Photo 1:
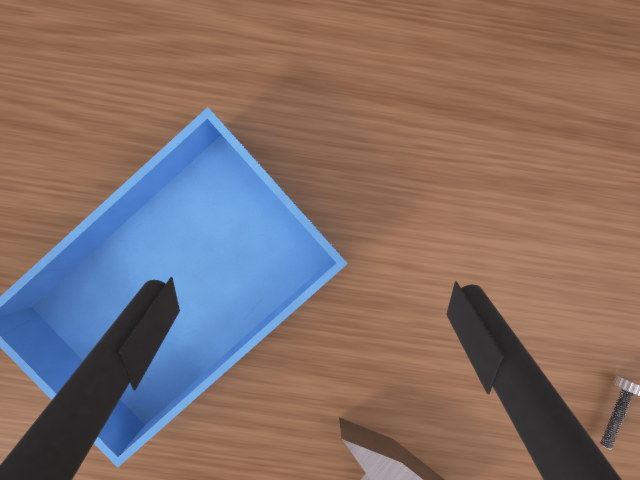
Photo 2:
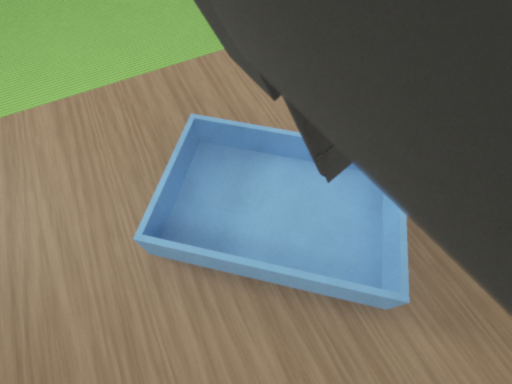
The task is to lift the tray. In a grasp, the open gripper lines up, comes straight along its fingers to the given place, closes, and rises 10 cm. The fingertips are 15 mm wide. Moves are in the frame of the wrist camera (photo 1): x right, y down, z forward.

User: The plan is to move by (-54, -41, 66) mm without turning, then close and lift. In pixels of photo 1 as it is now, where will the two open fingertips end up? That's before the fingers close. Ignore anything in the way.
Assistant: (130, 202) and (307, 205)

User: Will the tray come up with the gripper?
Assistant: No
